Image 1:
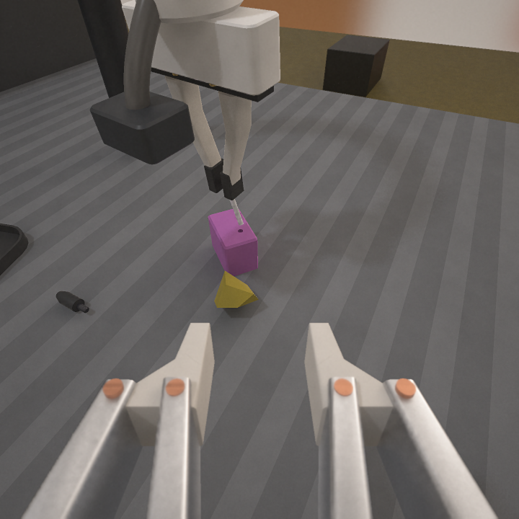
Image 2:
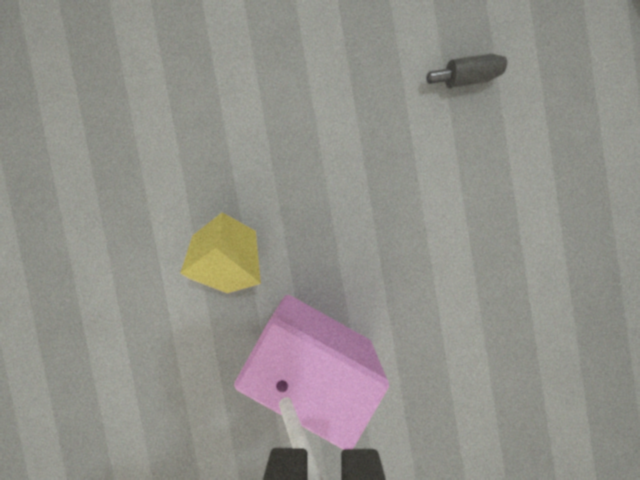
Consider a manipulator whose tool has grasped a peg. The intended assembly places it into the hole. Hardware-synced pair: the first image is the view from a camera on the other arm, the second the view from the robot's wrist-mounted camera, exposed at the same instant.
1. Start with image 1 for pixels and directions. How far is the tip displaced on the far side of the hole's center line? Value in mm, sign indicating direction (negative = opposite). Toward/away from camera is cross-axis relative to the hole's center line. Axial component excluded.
4.1
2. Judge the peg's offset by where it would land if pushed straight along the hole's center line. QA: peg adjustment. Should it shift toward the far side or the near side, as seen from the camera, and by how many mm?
Near side, 4.1 mm
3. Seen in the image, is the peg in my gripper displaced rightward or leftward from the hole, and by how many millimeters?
Rightward, 1.1 mm
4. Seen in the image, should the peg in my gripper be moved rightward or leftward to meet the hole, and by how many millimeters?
Leftward, 1.1 mm
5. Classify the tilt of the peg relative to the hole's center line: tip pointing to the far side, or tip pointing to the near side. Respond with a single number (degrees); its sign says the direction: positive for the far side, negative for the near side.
-15
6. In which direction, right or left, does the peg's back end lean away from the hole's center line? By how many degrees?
Left, 14 degrees
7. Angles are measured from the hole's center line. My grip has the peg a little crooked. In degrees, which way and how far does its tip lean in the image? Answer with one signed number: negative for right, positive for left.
-14°
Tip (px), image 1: (241, 224)
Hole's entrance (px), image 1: (240, 230)
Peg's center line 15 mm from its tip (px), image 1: (235, 209)
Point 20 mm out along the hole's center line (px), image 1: (239, 213)
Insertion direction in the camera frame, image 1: [0.01, 0.69, 0.72]
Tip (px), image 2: (285, 403)
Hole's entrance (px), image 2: (282, 386)
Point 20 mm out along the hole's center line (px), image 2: (272, 422)
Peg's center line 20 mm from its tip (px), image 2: (300, 444)
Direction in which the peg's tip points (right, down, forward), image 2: [-0.34, -0.05, 0.94]
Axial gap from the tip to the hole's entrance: 4.7 mm
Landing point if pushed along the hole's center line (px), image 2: (287, 395)
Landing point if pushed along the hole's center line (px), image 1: (241, 227)
